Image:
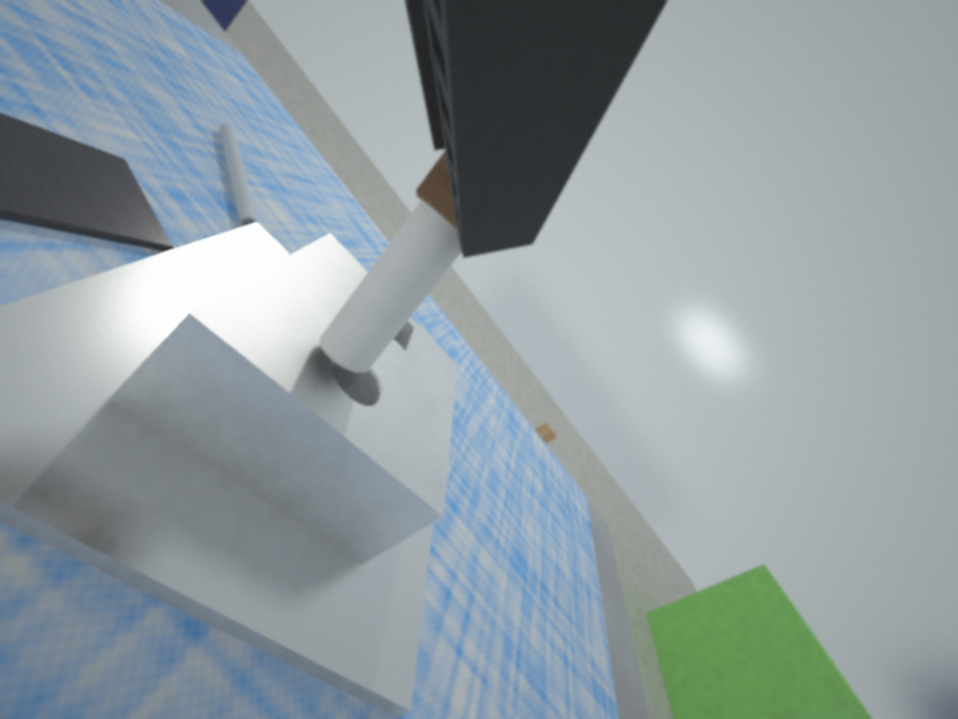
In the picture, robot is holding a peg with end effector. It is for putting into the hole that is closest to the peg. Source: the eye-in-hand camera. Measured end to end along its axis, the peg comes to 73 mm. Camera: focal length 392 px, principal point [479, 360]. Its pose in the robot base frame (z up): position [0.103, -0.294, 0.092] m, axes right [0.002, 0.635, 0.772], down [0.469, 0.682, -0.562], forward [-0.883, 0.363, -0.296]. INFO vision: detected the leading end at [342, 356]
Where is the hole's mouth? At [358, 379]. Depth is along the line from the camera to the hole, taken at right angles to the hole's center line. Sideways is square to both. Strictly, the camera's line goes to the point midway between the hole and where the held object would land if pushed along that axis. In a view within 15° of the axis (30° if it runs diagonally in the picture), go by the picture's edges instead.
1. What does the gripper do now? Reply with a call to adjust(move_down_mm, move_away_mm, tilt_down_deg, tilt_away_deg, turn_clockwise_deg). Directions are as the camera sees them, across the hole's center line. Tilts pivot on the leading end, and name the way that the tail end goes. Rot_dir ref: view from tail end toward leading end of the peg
adjust(6.9, 2.3, 12, -9, 0)
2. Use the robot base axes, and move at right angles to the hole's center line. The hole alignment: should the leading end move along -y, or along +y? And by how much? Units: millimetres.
+y, 7.3 mm
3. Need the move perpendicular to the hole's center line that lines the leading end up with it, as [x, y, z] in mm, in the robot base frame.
[-0.9, 7.3, 0.0]
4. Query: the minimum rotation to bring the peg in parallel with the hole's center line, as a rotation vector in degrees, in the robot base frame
[-10, 11, 0]
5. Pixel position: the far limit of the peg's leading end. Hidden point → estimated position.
[351, 351]
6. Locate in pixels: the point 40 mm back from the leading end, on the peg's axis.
[441, 227]
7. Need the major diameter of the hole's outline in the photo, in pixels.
61 px
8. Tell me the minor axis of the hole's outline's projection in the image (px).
33 px
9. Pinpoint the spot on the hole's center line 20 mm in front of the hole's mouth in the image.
[413, 334]
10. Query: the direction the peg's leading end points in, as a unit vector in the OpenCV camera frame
[-0.64, 0.75, 0.18]
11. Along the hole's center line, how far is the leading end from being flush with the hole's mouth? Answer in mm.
2.6 mm
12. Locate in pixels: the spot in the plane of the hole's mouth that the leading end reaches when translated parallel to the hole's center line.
[336, 361]
